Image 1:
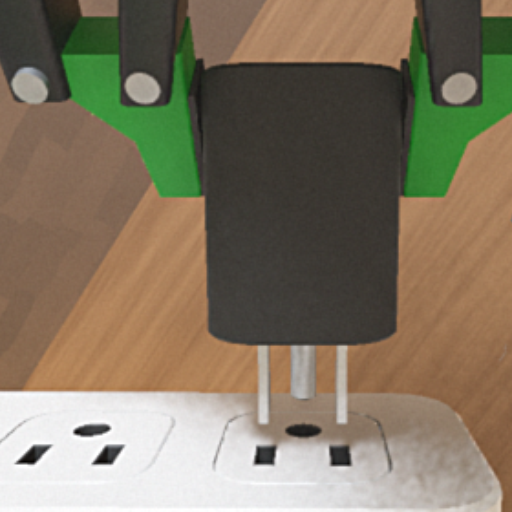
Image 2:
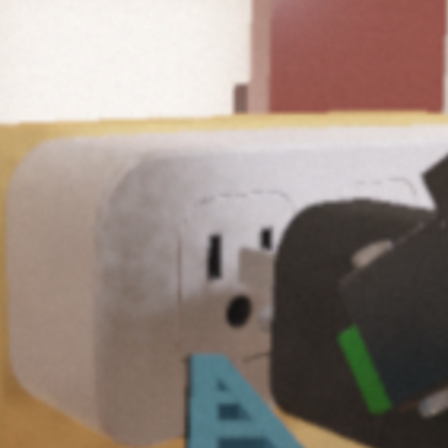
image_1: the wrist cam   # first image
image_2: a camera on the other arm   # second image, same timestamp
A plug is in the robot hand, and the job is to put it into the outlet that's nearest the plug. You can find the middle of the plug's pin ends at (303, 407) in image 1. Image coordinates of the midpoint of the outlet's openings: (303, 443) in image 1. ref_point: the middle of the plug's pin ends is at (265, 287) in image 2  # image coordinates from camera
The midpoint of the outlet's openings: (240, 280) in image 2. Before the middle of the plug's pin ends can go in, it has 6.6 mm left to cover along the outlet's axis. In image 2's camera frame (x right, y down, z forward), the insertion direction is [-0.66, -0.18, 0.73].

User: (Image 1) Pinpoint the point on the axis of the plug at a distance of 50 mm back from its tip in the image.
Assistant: (302, 113)
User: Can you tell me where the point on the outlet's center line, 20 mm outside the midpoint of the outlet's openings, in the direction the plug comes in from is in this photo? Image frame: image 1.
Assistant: (303, 333)
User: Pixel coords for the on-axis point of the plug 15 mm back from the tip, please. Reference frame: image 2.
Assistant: (328, 305)
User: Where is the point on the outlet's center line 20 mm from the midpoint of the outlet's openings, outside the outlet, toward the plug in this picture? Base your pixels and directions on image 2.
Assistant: (321, 303)
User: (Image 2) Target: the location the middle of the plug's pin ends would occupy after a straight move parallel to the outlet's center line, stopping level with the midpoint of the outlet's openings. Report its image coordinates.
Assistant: (240, 279)
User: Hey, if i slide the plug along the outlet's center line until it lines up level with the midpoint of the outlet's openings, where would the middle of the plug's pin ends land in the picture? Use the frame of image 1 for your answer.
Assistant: (303, 443)
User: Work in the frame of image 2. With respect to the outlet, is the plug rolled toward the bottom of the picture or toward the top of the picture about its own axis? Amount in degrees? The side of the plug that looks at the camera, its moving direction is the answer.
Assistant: 0 degrees
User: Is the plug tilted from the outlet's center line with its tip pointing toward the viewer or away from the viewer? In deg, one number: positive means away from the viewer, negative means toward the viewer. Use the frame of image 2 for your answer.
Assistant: 0
